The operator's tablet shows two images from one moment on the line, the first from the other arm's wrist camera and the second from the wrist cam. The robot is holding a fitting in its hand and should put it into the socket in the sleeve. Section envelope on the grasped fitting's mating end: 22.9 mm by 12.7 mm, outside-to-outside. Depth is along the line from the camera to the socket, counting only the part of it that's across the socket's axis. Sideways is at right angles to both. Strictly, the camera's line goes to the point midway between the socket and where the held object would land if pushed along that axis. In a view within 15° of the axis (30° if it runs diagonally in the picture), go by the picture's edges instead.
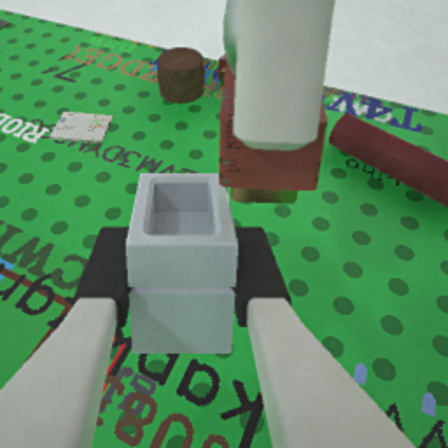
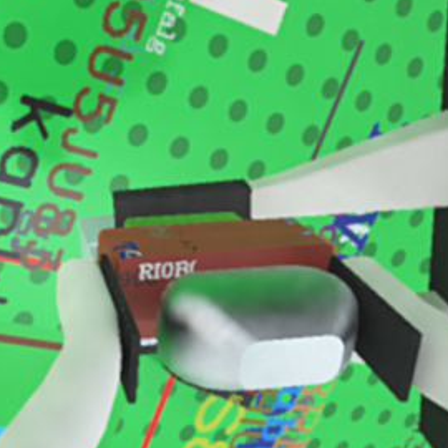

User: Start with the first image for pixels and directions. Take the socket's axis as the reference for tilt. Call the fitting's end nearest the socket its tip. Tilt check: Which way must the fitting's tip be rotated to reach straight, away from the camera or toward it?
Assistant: The tip must be rotated 8° toward the camera.
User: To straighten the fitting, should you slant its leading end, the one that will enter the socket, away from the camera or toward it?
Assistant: toward
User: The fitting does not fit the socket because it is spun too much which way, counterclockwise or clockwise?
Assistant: clockwise
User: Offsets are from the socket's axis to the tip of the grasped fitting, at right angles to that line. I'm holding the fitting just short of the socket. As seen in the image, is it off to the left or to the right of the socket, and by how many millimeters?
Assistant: To the right, 17 mm
